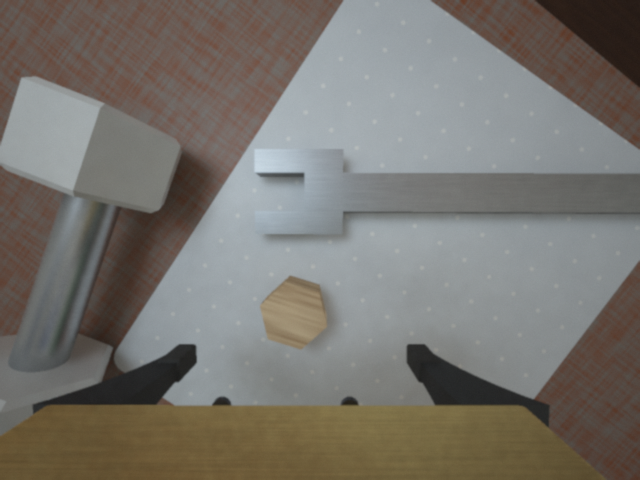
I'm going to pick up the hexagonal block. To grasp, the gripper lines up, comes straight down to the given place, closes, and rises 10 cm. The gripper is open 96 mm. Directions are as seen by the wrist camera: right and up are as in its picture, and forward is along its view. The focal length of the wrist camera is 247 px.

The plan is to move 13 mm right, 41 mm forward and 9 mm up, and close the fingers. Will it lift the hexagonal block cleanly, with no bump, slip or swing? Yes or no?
Yes

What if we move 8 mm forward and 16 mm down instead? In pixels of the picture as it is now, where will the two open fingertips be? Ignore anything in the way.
(205, 378) and (400, 378)

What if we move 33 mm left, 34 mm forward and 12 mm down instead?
(170, 348) and (331, 348)

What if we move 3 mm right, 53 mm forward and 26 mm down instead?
(240, 355) and (383, 355)

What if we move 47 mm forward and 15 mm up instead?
(232, 297) and (380, 296)
